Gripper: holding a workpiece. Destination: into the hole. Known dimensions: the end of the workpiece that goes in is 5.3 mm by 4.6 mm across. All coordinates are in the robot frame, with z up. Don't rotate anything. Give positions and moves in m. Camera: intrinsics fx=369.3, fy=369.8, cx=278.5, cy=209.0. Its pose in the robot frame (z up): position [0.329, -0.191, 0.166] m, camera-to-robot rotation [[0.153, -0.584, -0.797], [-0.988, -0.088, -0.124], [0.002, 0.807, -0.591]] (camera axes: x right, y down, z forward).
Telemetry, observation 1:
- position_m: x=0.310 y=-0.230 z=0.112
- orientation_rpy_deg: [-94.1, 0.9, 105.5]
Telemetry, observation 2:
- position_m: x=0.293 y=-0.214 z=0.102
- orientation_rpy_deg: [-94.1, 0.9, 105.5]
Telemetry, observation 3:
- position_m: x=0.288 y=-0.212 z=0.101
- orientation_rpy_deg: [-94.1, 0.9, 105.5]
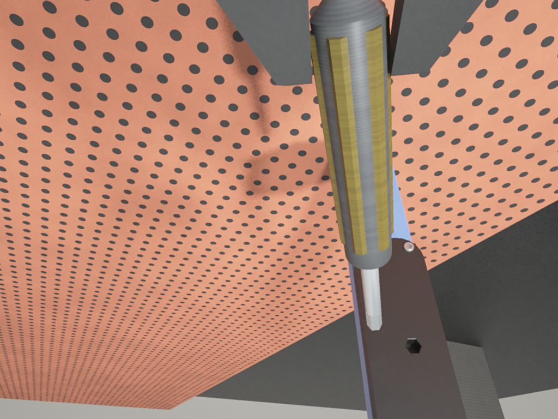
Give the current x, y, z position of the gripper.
x=0.288 y=-0.212 z=0.101
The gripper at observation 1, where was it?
x=0.310 y=-0.230 z=0.112
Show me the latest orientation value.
[-94.1, 0.9, 105.5]
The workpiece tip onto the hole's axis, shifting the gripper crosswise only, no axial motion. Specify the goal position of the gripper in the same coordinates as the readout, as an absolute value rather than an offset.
x=0.292 y=-0.226 z=0.106
